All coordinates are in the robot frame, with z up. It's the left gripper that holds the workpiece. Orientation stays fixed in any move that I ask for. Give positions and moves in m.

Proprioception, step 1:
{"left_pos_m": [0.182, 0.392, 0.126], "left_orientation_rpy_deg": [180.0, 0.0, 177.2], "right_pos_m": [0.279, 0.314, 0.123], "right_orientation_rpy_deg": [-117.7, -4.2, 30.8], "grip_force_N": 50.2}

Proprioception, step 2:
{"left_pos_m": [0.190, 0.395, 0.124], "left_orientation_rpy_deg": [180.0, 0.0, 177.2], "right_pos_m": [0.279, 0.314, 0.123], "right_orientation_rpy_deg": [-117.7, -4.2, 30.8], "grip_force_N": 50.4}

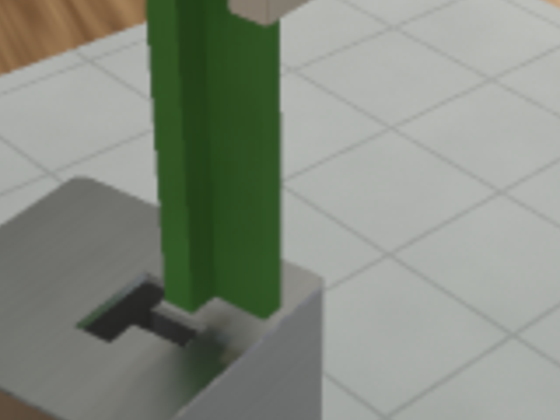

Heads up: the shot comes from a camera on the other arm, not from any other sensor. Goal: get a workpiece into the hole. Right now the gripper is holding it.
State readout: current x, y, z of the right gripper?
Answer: [0.279, 0.314, 0.123]
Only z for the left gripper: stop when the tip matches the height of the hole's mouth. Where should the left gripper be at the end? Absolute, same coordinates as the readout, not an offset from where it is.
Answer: [0.190, 0.395, 0.118]
